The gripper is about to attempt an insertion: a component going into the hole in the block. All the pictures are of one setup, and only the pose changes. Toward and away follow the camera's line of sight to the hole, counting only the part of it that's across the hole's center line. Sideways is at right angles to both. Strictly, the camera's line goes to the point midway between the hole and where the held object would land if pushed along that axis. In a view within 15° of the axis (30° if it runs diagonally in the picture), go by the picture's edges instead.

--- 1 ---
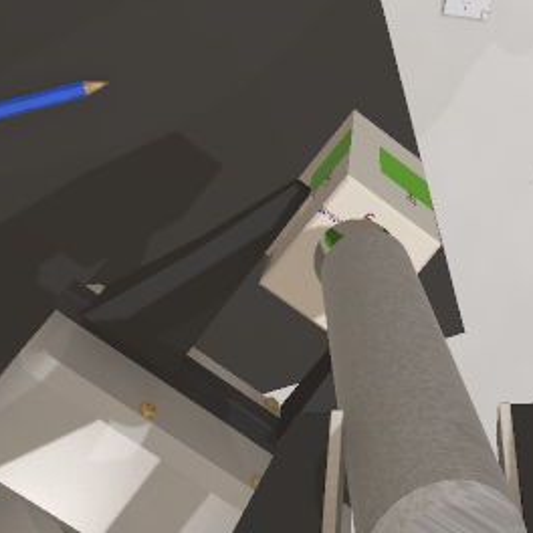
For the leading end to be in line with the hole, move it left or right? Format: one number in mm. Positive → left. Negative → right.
2.2

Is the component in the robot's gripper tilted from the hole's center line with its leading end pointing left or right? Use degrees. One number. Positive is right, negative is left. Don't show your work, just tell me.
-6.1

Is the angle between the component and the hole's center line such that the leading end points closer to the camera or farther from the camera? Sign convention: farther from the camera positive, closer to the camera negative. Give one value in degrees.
0.7

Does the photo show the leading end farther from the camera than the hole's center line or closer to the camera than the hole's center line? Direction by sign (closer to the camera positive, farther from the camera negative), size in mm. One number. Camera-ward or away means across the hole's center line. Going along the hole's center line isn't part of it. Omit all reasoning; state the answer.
3.6
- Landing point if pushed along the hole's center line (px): [366, 245]

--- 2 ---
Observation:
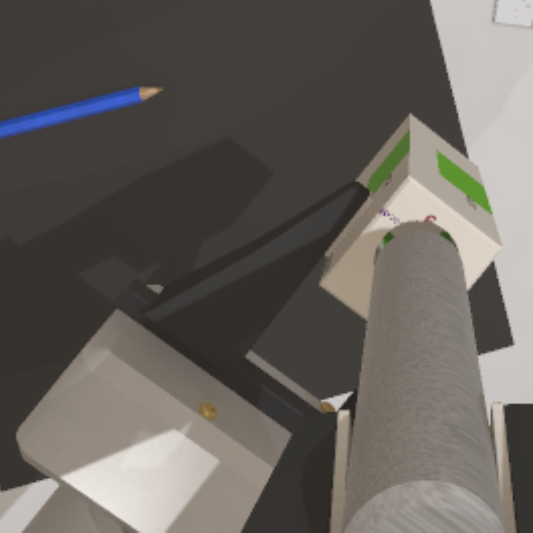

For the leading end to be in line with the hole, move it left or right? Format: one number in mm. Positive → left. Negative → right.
0.4

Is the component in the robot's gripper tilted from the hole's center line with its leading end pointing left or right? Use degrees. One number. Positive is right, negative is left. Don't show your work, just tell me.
0.0

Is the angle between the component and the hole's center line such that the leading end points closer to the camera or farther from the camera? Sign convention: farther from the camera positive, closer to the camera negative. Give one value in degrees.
0.0

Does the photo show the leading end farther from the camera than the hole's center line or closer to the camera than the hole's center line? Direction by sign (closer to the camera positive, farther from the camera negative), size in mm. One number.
2.1
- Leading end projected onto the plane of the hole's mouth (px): [418, 254]

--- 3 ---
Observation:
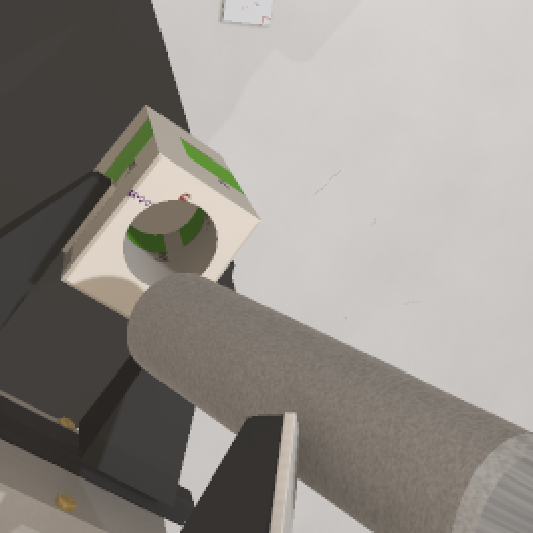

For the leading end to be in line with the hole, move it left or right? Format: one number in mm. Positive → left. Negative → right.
-3.0

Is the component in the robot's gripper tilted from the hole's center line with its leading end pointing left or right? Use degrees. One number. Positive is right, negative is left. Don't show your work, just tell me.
-21.6

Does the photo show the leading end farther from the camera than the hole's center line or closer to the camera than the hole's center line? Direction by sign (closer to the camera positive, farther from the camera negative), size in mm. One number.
-8.1
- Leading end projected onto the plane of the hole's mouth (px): [164, 279]

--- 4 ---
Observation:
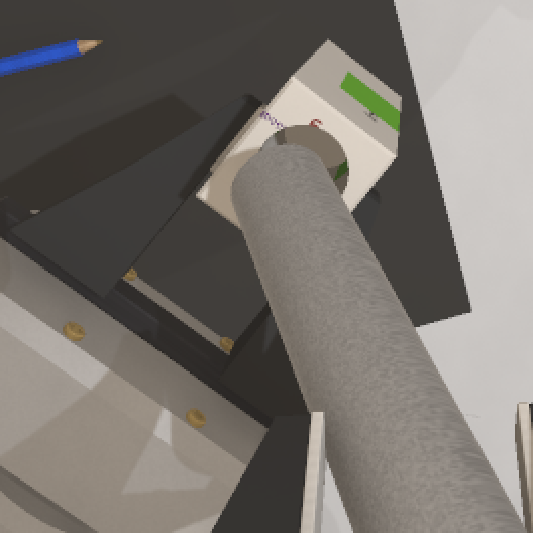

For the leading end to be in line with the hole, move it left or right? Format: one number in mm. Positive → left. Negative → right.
-3.7

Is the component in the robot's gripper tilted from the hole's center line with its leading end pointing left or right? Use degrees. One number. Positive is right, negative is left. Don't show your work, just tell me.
-29.7

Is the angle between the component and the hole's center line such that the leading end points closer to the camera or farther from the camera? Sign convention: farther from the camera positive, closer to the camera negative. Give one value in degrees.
-7.2

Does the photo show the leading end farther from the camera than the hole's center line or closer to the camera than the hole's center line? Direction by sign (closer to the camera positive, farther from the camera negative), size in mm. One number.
-2.4
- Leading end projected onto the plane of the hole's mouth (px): [282, 172]
